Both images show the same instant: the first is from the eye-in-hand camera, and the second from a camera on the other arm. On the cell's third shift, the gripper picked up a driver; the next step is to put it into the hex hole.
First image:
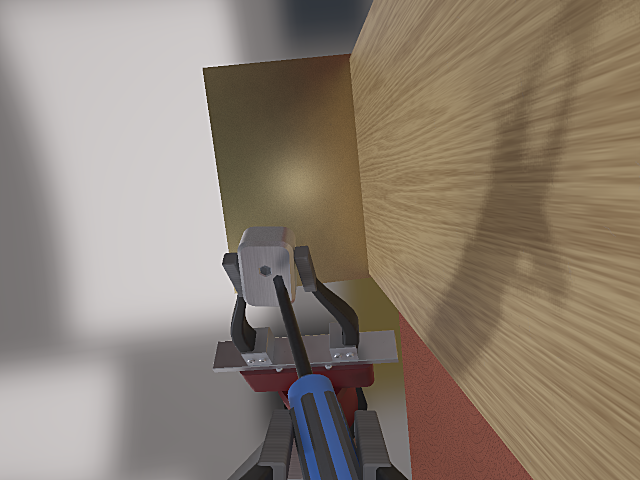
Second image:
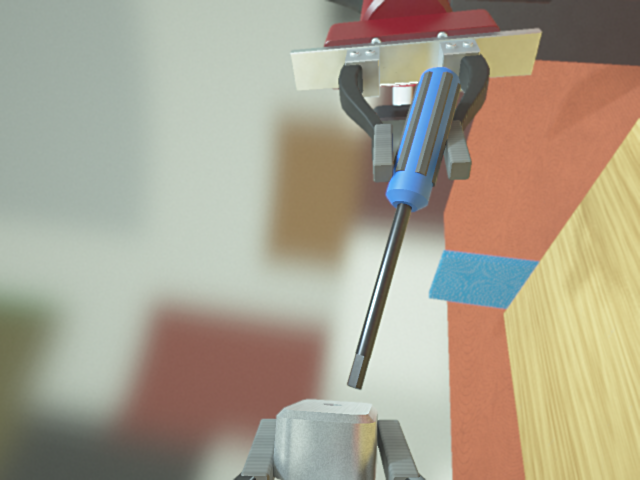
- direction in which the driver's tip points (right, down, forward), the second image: [-0.31, 0.92, -0.26]

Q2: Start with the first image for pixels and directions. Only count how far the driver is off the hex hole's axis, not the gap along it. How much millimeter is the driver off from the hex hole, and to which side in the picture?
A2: 7 mm to the right

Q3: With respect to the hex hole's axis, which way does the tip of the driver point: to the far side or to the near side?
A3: far side

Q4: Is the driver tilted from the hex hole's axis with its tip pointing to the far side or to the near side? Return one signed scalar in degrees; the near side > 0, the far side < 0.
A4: -4
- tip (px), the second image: (353, 387)
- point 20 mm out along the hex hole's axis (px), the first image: (259, 297)

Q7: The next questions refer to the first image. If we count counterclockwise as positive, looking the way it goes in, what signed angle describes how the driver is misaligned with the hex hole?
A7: 14°

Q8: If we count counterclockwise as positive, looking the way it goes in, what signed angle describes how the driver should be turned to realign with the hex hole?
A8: -14°

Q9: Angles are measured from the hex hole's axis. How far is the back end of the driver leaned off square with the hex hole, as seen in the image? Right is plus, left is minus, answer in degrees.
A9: 15°

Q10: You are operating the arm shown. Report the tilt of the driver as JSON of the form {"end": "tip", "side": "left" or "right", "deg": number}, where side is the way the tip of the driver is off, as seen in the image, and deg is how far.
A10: {"end": "tip", "side": "left", "deg": 15}
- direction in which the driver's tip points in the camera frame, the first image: [-0.25, -0.48, 0.84]
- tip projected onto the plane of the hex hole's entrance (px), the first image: (279, 272)
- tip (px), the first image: (278, 278)
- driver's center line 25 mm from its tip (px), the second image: (375, 310)
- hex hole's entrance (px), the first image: (265, 271)
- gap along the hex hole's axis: 5 mm
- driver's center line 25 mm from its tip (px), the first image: (287, 312)
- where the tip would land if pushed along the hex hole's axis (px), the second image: (353, 406)
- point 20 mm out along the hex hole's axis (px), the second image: (334, 338)
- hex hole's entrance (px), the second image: (332, 404)
